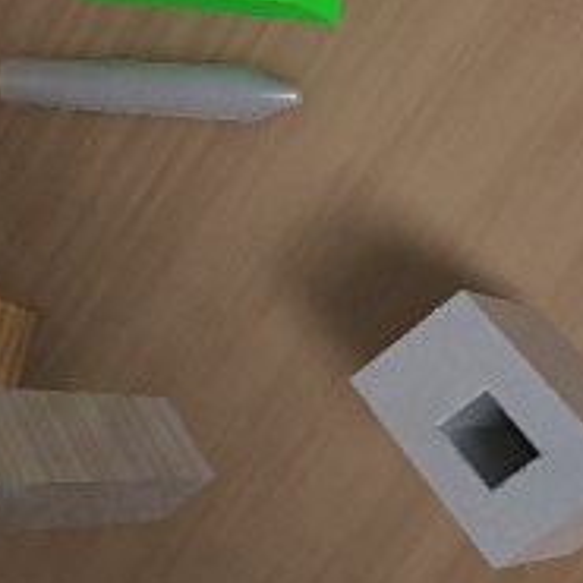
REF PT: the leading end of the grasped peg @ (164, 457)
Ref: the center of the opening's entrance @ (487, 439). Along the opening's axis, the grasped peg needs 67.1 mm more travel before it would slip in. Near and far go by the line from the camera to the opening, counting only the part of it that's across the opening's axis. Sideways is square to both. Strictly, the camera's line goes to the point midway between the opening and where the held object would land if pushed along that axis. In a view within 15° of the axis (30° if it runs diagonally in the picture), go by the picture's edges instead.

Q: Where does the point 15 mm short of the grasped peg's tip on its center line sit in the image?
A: (93, 458)
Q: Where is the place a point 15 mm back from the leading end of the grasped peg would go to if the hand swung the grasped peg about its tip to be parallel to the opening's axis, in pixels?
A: (93, 458)
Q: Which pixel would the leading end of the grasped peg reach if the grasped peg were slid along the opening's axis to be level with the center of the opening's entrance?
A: (389, 455)
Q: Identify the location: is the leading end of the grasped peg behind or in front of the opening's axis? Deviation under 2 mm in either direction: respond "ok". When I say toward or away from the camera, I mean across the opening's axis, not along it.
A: Behind
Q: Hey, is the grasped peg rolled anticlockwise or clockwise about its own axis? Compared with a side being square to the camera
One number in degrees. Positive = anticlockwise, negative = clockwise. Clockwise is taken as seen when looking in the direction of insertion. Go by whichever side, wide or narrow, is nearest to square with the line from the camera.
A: 27
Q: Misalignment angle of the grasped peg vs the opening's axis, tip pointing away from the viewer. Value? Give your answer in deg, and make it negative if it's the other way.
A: 0
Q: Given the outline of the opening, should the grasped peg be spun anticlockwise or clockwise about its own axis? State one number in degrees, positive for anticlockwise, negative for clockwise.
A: 1
